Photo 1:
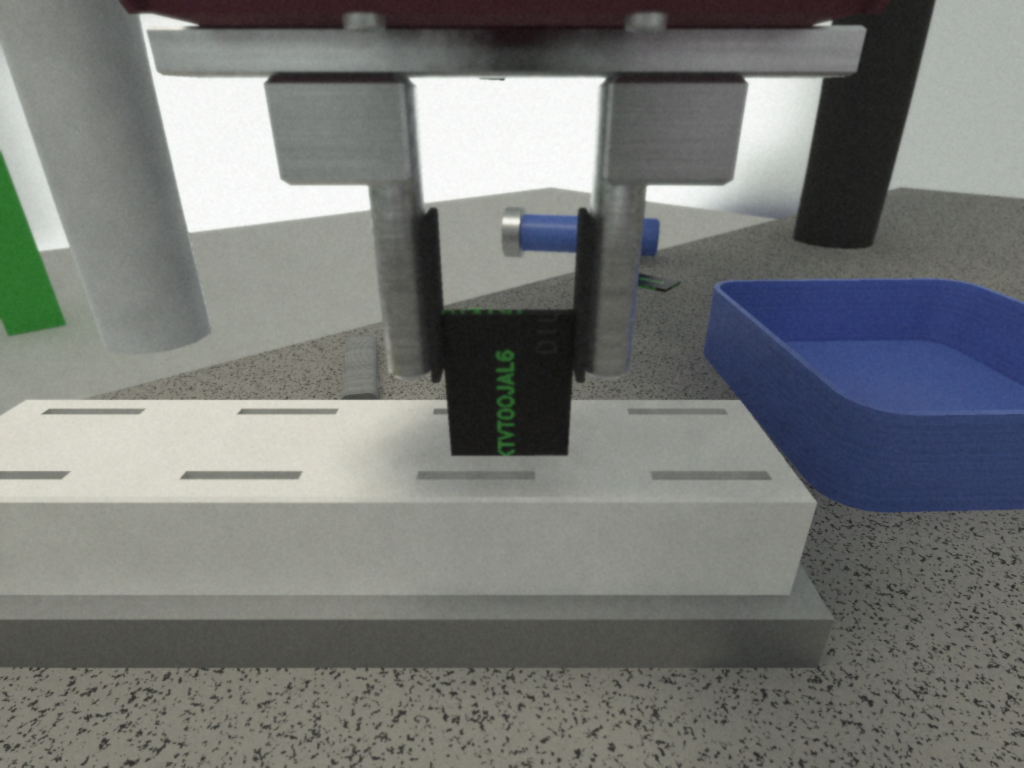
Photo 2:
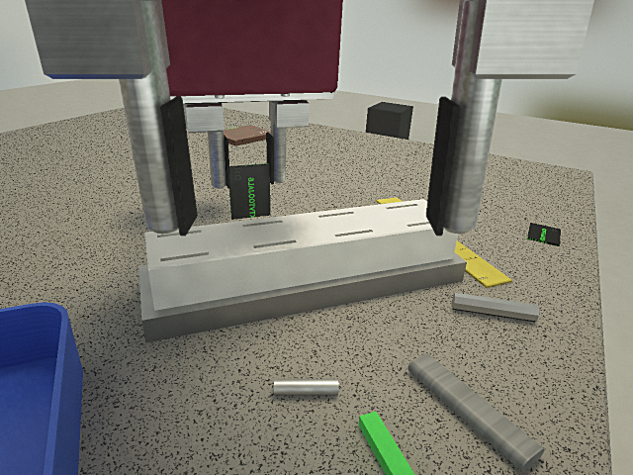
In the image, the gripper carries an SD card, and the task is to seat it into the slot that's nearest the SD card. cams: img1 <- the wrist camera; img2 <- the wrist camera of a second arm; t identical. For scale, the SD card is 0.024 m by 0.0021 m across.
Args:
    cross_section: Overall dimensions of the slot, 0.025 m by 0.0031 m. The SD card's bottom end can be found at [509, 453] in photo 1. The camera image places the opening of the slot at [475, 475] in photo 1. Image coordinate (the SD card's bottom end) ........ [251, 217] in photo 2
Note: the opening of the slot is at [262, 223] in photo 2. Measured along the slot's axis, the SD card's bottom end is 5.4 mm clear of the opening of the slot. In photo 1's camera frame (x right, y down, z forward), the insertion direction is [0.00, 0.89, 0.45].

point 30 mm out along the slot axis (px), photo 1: [470, 343]
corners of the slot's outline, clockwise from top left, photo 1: [417, 471], [534, 471], [535, 479], [415, 479]
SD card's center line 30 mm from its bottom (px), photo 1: [508, 321]
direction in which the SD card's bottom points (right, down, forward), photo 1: [0.00, 0.85, 0.53]
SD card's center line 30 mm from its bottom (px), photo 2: [248, 168]
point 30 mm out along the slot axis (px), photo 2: [262, 177]
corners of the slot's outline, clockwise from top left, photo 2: [242, 224], [281, 220], [282, 222], [243, 227]
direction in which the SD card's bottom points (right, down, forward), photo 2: [-0.01, 0.92, 0.39]
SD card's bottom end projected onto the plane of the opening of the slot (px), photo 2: [251, 225]
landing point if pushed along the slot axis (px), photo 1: [509, 474]

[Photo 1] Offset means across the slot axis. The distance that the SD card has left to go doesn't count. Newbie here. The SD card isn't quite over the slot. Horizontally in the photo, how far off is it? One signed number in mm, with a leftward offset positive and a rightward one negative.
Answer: -7 mm

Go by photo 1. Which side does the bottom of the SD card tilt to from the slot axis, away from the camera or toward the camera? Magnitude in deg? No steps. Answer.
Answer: away, 5°

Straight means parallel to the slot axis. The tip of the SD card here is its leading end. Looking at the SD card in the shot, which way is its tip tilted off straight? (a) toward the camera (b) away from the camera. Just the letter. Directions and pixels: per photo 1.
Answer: b

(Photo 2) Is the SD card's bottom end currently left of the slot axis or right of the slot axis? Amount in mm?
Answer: left, 7 mm

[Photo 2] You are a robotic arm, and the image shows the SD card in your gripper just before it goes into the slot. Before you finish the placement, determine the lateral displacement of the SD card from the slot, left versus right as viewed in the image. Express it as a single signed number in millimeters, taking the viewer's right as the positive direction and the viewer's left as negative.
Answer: -7 mm
